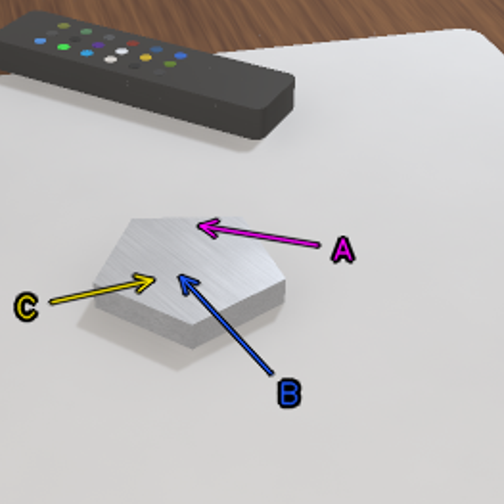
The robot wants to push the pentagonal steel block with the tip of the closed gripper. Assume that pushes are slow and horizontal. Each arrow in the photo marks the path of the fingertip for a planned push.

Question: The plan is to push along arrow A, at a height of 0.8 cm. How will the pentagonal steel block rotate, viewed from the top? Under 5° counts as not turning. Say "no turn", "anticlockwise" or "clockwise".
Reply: anticlockwise
